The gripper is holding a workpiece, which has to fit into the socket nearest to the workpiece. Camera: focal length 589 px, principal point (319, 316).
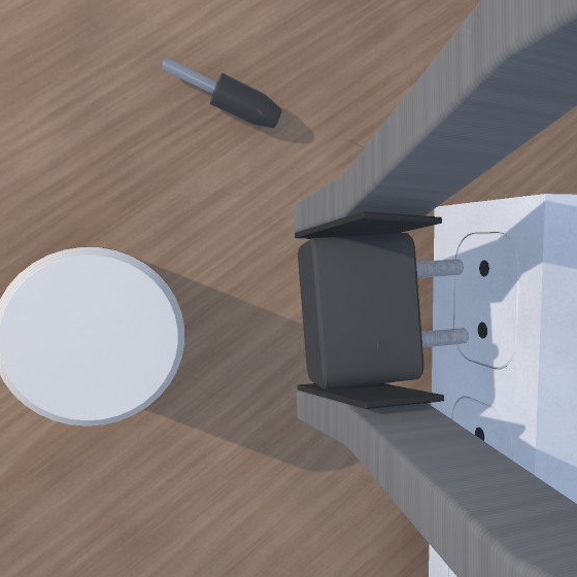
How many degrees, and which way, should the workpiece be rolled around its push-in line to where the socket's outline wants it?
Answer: 6° clockwise.
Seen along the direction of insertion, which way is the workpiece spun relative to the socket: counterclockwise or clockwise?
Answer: It's spun counterclockwise.
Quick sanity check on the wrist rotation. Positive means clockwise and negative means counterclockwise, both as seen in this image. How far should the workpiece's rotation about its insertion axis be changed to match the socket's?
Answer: 6°
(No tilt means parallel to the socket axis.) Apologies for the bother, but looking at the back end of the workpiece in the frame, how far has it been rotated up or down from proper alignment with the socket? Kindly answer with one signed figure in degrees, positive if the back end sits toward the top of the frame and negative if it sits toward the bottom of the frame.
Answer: -2°
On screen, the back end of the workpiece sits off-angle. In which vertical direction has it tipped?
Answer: Down
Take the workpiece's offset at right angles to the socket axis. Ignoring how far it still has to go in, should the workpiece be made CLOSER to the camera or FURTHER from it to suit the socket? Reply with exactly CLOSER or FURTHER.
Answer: FURTHER
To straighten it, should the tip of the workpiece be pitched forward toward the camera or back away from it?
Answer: The tip should be pitched back away from the camera.
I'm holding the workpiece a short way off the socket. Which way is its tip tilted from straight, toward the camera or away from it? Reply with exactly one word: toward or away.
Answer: toward
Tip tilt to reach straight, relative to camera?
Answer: 8° away from the camera.
